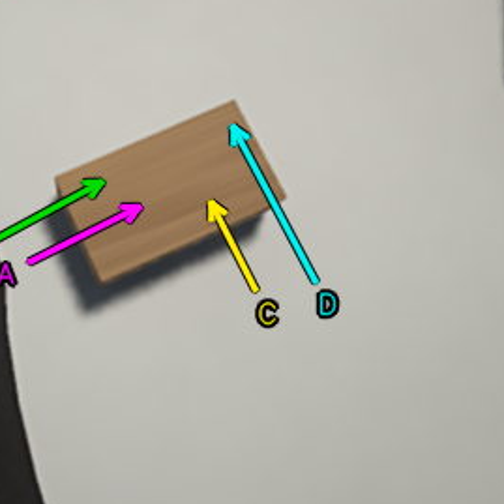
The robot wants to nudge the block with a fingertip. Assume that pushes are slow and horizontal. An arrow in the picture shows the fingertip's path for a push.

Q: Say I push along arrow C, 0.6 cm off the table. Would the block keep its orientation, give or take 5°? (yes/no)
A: no
